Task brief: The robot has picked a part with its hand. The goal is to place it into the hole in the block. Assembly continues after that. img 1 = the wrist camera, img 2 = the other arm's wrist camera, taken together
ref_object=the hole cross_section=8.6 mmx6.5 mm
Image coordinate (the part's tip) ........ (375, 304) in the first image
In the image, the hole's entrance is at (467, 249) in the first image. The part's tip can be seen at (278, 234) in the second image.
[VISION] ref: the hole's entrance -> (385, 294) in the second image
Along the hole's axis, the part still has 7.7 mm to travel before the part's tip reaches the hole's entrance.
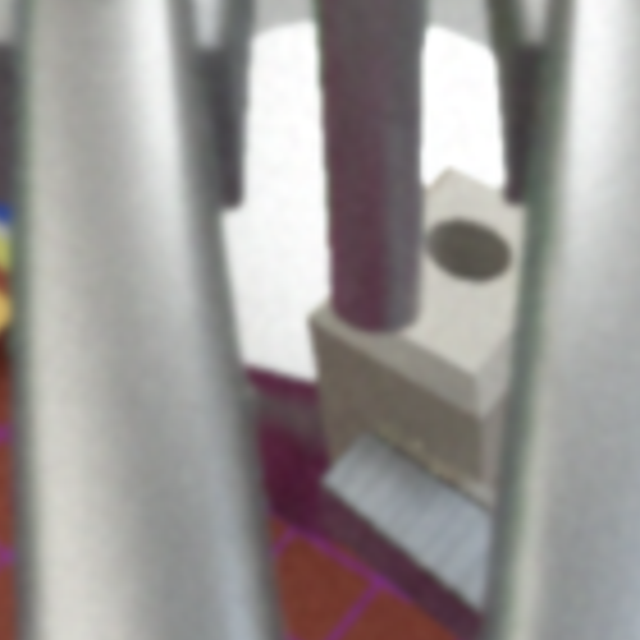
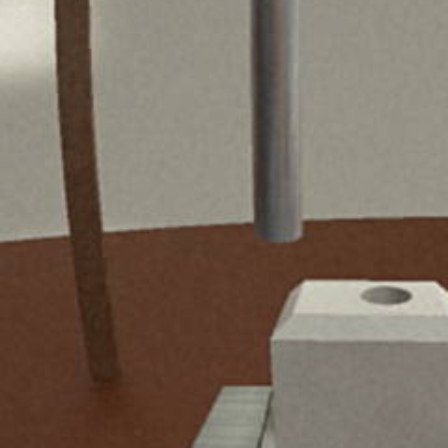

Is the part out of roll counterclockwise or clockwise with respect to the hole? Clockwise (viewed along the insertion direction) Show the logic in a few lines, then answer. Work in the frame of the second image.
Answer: Across its tip, its midline runs from (255, 236) to (301, 232)
Matched to the hole, that would run from (255, 234) to (301, 234)
So it's rolled about 20° counterclockwise
Answer: counterclockwise
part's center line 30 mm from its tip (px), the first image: (371, 85)
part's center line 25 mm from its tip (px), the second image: (275, 30)
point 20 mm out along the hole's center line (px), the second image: (388, 134)
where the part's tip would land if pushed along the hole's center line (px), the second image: (280, 294)
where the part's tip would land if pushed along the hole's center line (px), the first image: (380, 351)

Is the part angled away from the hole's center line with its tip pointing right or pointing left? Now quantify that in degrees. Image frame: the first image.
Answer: left, 3 degrees

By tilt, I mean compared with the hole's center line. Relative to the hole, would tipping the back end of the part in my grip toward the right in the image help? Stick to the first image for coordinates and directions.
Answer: No

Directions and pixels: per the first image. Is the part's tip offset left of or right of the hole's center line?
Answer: left
